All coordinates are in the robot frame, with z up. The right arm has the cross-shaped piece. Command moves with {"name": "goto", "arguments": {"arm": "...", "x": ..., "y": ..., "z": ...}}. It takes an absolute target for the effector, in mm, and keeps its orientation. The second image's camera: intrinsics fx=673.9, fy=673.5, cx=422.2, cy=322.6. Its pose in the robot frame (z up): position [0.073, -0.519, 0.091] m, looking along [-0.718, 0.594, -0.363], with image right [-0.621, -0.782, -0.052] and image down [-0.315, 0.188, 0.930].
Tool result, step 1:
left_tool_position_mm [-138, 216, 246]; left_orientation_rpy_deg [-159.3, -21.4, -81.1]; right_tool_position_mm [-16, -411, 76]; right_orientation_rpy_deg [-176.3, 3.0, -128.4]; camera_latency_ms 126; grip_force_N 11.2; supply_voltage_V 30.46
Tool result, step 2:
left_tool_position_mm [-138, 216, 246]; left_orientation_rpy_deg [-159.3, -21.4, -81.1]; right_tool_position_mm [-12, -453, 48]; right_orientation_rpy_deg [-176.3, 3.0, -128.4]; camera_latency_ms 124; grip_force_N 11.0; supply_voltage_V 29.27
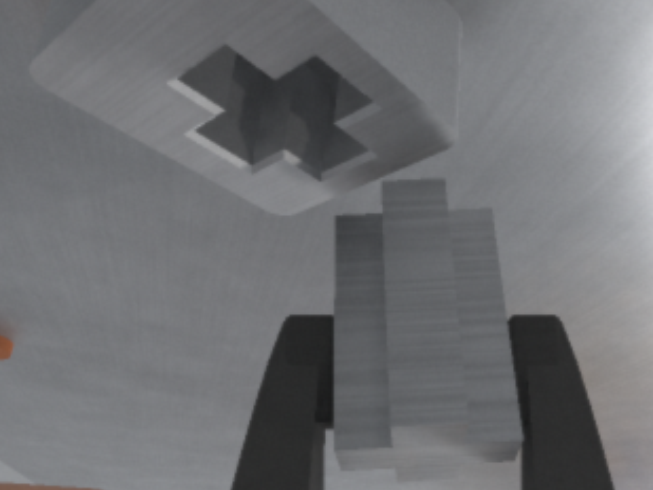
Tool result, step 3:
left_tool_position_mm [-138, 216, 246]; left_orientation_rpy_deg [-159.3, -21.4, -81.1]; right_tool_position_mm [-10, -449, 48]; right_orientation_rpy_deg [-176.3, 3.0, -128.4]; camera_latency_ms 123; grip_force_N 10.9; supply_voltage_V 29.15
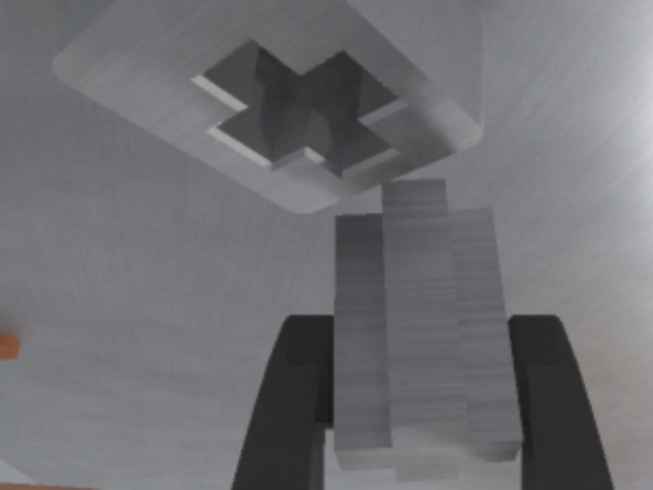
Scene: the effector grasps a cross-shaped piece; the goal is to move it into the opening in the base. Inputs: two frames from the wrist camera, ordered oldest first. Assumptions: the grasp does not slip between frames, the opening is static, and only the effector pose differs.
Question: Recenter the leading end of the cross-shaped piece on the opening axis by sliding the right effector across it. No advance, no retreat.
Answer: {"name": "goto", "arguments": {"arm": "right", "x": 19, "y": -450, "z": 48}}
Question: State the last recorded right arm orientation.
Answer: [-176.3, 3.0, -128.4]
